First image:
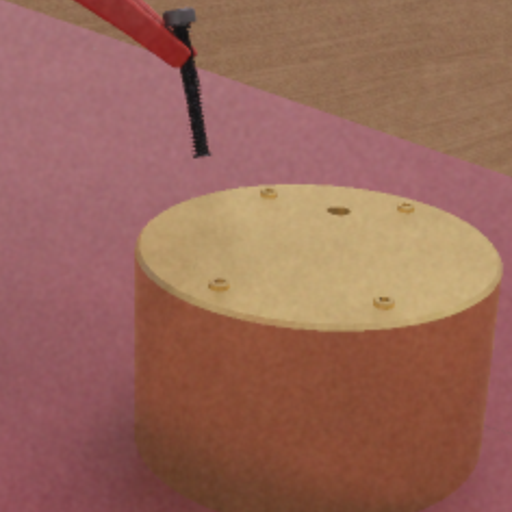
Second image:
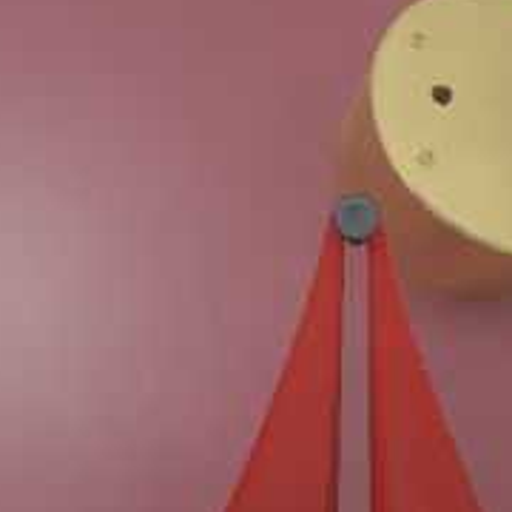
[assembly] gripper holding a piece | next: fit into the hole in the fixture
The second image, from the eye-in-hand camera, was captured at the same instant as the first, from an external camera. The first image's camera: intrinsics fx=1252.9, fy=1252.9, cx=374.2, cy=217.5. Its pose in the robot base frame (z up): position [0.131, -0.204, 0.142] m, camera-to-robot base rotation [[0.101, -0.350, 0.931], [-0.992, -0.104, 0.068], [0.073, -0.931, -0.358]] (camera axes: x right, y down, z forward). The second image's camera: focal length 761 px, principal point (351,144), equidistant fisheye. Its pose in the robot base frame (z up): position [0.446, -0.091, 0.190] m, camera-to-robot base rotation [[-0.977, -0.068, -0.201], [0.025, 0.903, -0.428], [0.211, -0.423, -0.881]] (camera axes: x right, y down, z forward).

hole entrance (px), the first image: (338,211)
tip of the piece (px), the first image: (202,156)
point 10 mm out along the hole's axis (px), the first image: (341,168)
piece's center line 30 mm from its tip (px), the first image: (181,31)
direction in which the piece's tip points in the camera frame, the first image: [0.15, 0.98, 0.12]
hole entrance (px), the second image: (442,94)
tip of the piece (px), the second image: (356,234)
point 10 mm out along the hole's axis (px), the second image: (455,73)
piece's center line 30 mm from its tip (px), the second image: (356,220)
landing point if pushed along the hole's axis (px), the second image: (354,237)
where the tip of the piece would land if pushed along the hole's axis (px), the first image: (202,163)

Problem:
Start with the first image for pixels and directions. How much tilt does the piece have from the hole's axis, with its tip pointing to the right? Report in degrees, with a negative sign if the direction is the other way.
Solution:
11.7

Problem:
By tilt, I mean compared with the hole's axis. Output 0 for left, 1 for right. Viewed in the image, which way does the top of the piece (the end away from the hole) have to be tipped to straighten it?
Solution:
1

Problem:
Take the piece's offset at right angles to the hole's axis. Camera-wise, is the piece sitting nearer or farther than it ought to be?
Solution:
farther

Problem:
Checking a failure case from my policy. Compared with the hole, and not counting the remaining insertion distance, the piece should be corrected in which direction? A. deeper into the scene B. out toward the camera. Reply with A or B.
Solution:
B

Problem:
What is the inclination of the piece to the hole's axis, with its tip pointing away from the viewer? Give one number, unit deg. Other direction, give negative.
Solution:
-15.0

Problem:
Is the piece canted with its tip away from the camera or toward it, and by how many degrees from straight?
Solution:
Tip toward the camera, 15.0°

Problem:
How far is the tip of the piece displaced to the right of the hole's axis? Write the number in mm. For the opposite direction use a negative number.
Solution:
-31.8

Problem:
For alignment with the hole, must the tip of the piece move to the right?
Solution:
yes

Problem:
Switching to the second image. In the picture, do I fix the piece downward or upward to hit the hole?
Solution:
Fix it upward in the picture.

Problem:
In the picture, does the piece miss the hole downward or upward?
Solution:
It misses downward in the picture.
